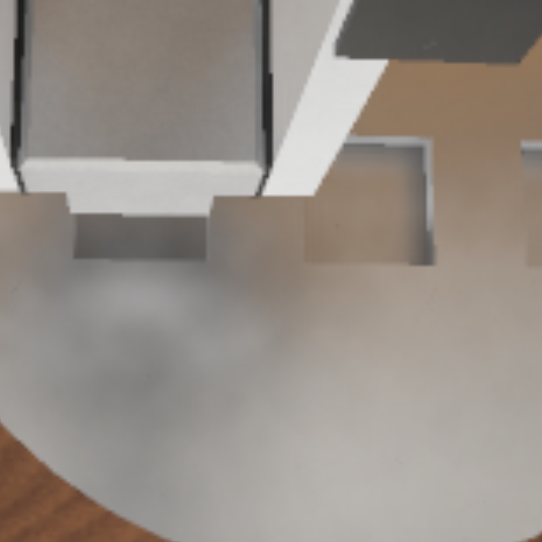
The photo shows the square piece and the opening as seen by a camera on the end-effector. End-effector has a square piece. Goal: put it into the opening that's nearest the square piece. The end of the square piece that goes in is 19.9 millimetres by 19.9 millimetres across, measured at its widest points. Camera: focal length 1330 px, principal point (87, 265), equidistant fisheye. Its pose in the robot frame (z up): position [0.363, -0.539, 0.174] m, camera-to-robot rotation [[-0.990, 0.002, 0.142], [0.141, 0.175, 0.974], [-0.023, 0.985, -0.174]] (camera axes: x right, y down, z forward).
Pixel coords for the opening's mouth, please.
(141, 194)

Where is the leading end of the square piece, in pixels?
(140, 148)

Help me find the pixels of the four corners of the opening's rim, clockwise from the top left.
(76, 129), (208, 131), (207, 261), (73, 259)

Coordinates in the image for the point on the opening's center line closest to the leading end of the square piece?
(143, 147)

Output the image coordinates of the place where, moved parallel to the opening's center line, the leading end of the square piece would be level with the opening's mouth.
(139, 195)

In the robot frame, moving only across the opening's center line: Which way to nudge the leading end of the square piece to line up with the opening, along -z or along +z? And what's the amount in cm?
0.01 cm -z

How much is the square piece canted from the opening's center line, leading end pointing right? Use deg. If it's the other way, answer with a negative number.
0

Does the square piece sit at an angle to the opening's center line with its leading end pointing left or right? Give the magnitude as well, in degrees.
0°

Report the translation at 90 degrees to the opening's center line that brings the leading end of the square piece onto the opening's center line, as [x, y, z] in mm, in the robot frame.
[-0.4, 0.0, -0.1]

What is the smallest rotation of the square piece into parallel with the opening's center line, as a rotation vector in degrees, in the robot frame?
[0, 0, 0]

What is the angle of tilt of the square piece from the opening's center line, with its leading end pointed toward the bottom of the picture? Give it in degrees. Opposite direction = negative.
0

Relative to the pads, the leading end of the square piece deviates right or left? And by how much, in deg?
0°

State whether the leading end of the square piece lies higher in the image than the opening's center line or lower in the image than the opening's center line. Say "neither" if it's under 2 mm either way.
neither

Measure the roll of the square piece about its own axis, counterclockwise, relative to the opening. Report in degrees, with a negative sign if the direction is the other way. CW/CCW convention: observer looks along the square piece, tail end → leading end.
0

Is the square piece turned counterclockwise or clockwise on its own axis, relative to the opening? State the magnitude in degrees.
0°
